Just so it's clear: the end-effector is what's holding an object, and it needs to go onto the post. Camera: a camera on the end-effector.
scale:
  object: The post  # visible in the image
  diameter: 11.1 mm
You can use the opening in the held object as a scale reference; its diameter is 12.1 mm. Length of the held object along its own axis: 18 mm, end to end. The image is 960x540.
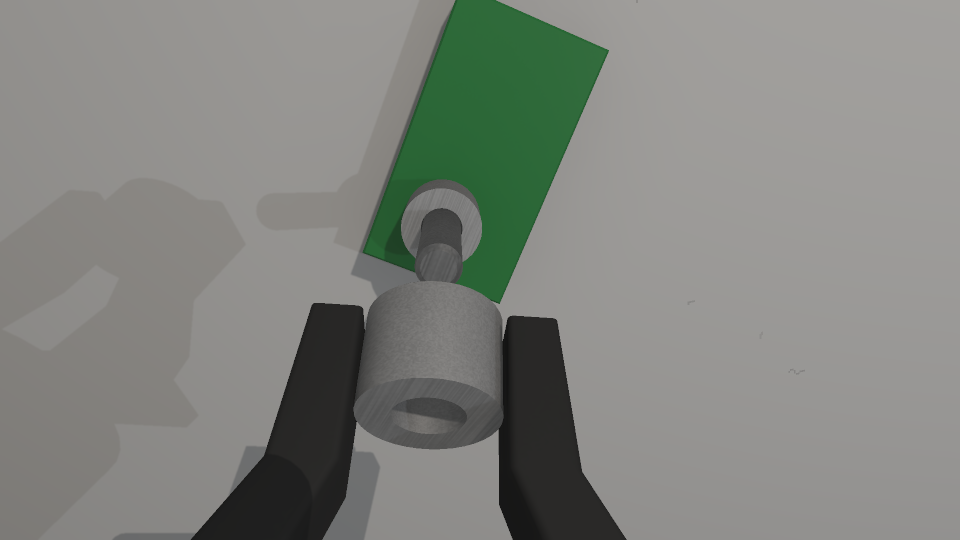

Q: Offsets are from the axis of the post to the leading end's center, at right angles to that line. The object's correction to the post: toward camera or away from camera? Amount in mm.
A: Away from camera, 1 mm.
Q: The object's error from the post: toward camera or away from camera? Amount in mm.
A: Toward camera, 1 mm.
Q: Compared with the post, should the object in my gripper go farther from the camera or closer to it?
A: It should go farther from the camera.
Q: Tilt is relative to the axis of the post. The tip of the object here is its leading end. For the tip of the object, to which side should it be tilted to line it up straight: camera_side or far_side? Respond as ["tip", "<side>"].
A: ["tip", "far_side"]
